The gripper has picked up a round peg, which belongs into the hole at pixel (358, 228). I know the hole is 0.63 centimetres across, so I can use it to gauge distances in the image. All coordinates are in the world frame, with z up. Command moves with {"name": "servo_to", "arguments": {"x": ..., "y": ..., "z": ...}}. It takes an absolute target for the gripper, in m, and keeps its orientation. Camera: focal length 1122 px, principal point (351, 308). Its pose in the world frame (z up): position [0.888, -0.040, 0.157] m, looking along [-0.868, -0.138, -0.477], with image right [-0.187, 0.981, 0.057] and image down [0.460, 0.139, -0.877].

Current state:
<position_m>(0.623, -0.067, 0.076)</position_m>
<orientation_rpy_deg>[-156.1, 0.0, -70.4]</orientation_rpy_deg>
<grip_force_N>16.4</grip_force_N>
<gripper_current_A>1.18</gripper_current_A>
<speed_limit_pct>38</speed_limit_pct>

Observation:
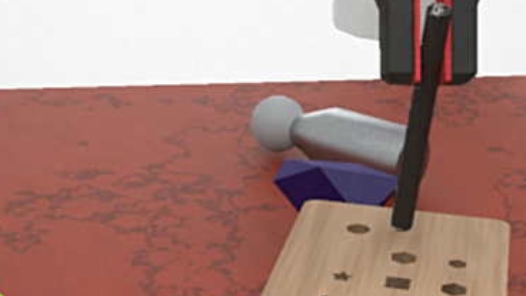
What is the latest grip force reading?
16.4 N
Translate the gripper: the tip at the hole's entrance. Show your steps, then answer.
Now at (0.623, -0.067, 0.076)
Move by (0.003, -0.011, -0.001)
x: 0.623 + 0.003 = 0.626
y: -0.067 - 0.011 = -0.078
z: 0.076 - 0.001 = 0.075
=> {"name": "servo_to", "arguments": {"x": 0.626, "y": -0.078, "z": 0.075}}
